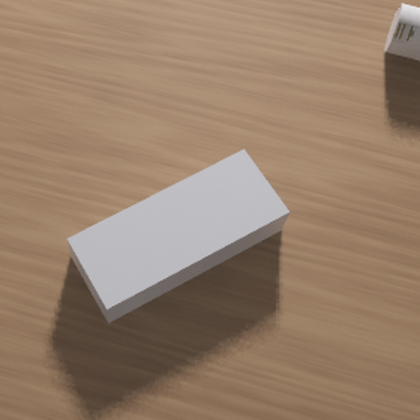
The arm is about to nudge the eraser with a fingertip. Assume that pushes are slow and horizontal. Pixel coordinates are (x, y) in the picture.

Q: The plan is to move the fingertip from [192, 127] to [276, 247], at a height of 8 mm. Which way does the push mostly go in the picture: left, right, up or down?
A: down

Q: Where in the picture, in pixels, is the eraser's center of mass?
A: [177, 234]

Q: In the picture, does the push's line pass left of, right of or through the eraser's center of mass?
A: Right of it

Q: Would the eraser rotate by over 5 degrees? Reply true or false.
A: true
